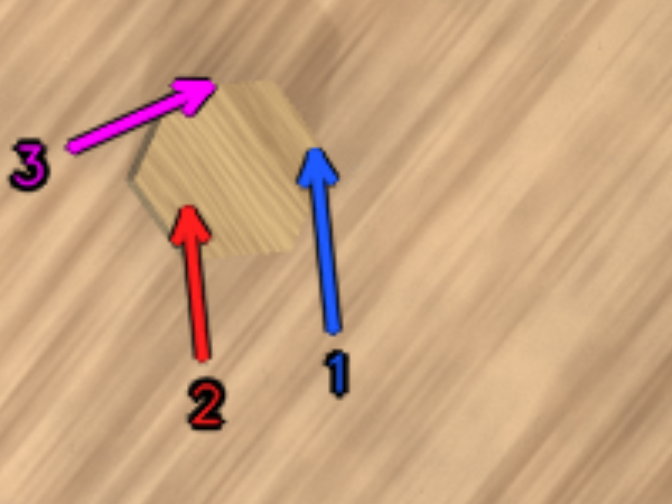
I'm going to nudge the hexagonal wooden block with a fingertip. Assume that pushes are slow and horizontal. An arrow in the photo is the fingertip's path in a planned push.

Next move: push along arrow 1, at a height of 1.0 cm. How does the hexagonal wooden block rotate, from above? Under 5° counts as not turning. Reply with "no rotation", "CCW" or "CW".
CCW
